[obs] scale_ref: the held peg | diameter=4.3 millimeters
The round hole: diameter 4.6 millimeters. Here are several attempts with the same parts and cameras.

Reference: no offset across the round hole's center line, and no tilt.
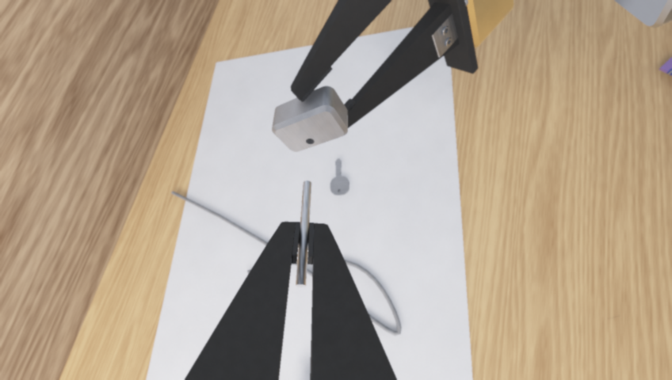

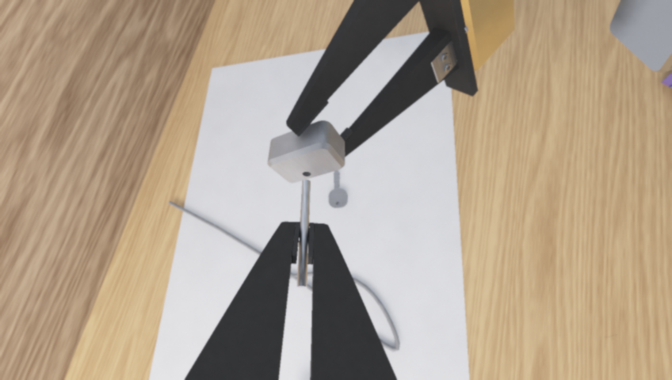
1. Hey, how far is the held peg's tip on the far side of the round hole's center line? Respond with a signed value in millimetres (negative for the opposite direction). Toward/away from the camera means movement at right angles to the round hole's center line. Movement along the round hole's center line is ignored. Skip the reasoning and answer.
-8.8
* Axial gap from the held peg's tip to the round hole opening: 10.4 mm

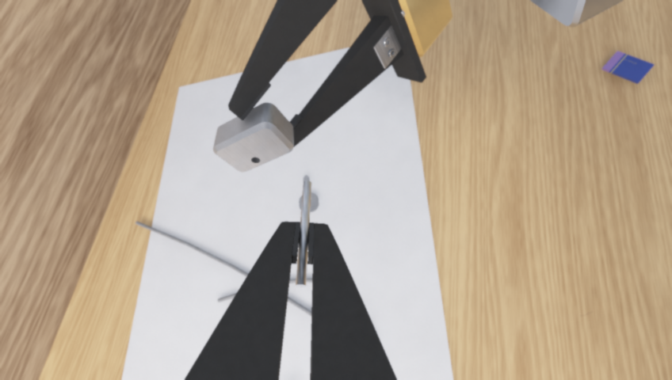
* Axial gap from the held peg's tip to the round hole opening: 16.9 mm

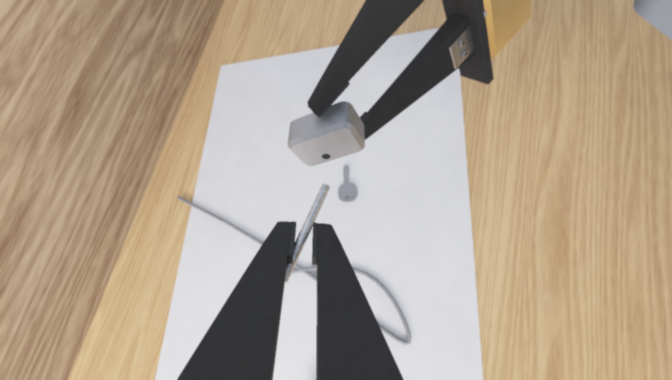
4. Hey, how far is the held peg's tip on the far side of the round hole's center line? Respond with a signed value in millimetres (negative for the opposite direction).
-1.4
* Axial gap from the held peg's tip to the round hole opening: 19.8 mm

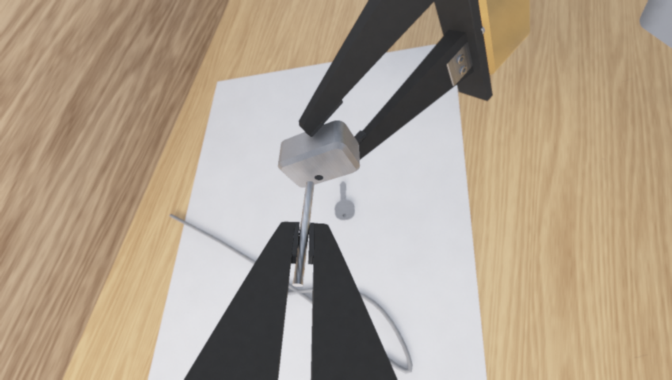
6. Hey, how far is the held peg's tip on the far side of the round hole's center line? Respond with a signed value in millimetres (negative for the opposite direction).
-0.1
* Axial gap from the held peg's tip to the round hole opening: 4.0 mm

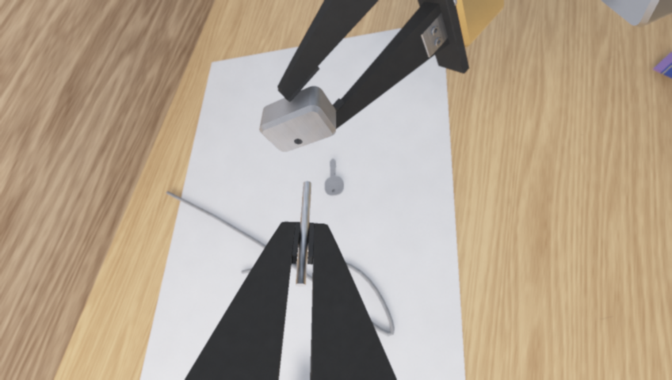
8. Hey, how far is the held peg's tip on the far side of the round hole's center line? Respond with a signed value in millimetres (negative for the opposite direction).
0.1
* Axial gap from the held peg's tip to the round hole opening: 26.3 mm

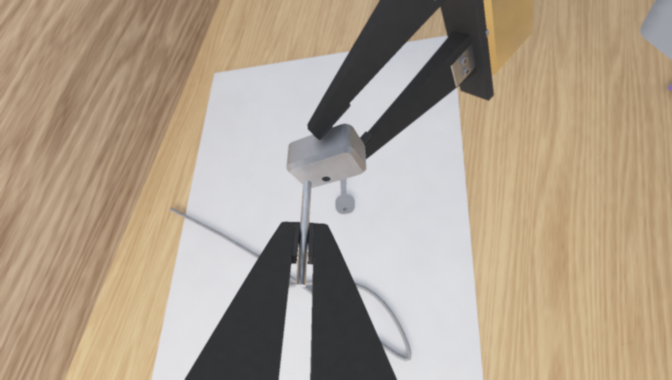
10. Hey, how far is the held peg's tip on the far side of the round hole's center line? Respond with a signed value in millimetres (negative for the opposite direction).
-3.9
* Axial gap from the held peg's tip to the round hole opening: 5.3 mm

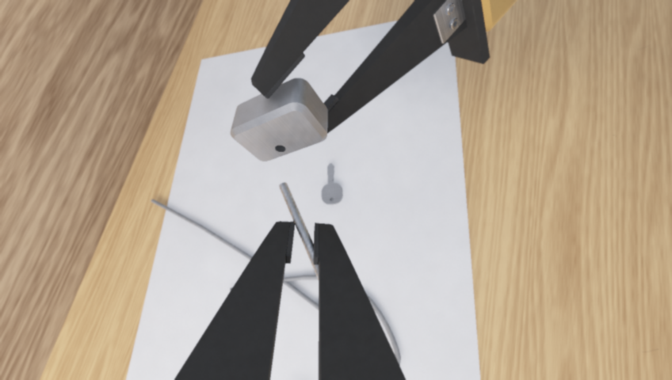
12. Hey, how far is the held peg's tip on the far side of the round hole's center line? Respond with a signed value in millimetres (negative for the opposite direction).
21.7
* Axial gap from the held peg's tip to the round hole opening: 4.3 mm
